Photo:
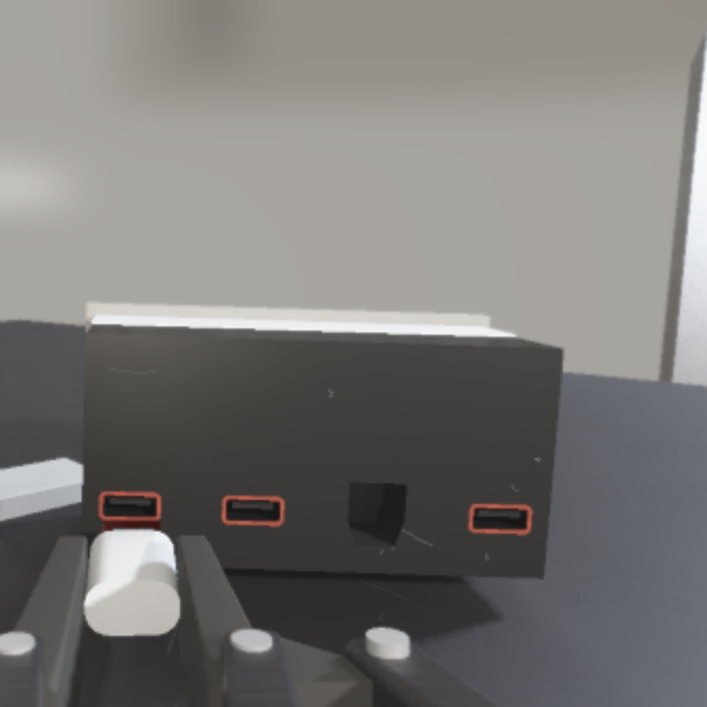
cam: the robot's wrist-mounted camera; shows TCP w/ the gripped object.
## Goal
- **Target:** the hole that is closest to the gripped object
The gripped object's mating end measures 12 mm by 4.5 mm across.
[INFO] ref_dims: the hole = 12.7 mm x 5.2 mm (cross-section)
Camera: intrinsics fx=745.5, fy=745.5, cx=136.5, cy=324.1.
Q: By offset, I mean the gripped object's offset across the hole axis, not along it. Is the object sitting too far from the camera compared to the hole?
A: No
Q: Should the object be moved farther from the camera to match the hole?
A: Yes
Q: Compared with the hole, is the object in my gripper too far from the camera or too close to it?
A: It's too close to the camera.
